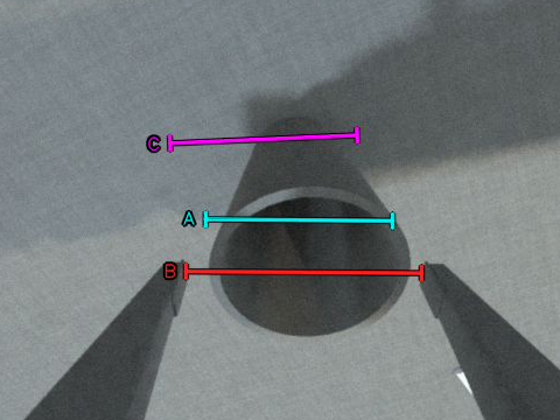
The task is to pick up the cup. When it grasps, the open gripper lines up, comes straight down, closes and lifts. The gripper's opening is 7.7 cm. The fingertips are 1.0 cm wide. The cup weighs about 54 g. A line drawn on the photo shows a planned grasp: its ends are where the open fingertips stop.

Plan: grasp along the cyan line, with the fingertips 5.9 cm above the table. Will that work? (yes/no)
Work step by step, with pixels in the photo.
Open fingertips: [205, 219] and [392, 220]
Way in: clear.
The fingers overlap it by 3.2 cm from their tips.
Width at the pads: 6.4 cm
Once gripped, the pads press on it head-on.
Weight: about 54 g
Center of mass: [300, 199], 0.1 cm horizontally from the middle of where it's gripped
The pads can hold that.
Answer: yes
